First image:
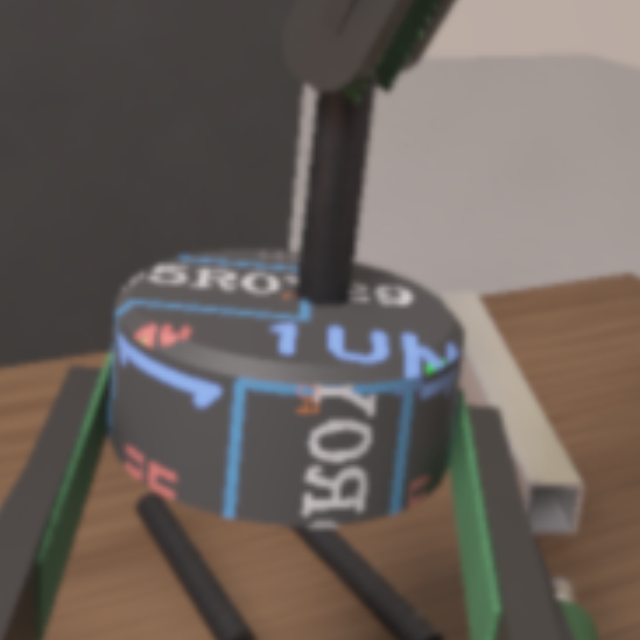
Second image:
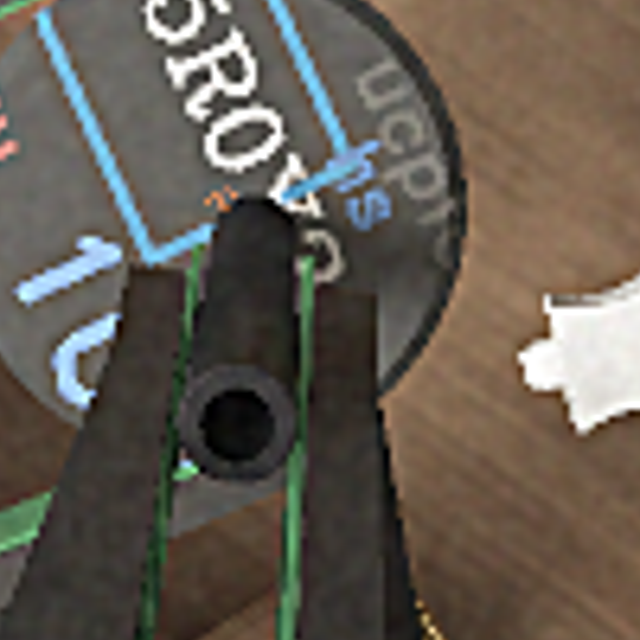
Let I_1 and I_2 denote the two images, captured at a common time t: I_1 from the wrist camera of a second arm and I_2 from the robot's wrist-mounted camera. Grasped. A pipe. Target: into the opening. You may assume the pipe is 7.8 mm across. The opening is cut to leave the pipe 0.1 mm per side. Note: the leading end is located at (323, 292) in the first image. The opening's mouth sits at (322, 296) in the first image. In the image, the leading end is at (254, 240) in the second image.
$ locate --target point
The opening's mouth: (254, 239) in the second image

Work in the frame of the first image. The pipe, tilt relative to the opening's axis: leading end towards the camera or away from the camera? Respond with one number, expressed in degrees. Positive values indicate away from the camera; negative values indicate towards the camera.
3

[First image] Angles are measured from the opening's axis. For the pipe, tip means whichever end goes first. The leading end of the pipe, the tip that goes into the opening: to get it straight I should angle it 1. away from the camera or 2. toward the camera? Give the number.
2

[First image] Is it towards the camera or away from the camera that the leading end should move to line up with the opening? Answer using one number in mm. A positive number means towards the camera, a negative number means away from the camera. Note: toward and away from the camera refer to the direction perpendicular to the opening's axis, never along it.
0.0

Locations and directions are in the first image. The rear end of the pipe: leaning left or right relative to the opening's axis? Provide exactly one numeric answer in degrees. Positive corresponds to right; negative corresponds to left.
1
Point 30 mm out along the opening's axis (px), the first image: (343, 83)
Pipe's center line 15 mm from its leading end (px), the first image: (334, 190)
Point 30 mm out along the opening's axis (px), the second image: (264, 309)
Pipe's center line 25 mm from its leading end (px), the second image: (248, 308)
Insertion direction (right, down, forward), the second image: [-0.01, 0.03, 1.00]
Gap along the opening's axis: 0.5 mm
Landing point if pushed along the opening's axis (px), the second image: (254, 239)
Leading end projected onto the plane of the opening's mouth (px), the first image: (322, 296)
